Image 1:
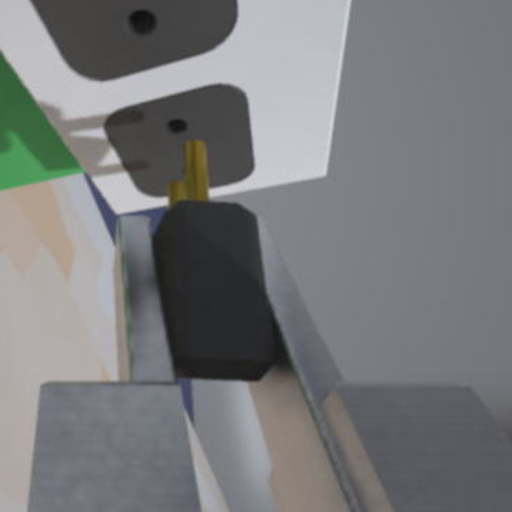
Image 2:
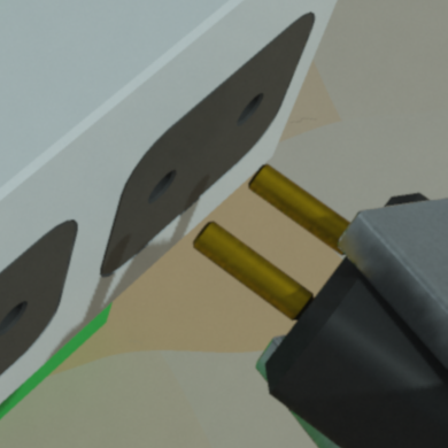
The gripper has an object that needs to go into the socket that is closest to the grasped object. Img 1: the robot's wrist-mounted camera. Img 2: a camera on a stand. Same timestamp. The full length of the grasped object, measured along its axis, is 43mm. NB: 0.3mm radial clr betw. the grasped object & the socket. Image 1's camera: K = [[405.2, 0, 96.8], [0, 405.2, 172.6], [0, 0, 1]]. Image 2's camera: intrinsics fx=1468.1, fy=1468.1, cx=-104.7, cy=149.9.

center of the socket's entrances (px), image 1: (183, 151)
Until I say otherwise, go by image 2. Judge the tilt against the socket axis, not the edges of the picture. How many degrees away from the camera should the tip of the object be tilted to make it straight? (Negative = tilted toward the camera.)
8°
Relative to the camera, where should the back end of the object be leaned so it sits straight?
Toward the camera
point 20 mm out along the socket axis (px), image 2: (326, 238)
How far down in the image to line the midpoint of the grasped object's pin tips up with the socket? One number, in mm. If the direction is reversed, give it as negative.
-4
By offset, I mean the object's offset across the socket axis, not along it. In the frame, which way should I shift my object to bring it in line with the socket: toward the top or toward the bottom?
top
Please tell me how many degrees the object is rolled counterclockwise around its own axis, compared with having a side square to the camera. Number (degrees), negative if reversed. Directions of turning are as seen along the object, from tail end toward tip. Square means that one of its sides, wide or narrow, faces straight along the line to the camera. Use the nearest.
33
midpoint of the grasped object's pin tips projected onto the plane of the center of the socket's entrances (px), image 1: (180, 138)
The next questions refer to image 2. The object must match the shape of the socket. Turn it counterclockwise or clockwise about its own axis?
counterclockwise
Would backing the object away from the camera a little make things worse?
No
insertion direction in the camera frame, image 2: [-0.69, -0.60, 0.40]
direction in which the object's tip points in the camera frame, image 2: [-0.76, -0.59, 0.27]
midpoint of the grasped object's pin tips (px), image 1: (184, 165)
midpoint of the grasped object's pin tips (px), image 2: (228, 202)
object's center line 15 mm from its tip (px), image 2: (324, 271)
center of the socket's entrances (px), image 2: (207, 147)
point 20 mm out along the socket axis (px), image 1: (194, 223)
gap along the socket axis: 8 mm
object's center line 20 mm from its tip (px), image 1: (188, 251)
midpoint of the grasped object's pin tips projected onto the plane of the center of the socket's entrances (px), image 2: (183, 167)
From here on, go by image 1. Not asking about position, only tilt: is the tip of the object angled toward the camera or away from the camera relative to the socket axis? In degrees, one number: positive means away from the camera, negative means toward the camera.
-7
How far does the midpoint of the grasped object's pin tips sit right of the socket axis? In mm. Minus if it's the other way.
0
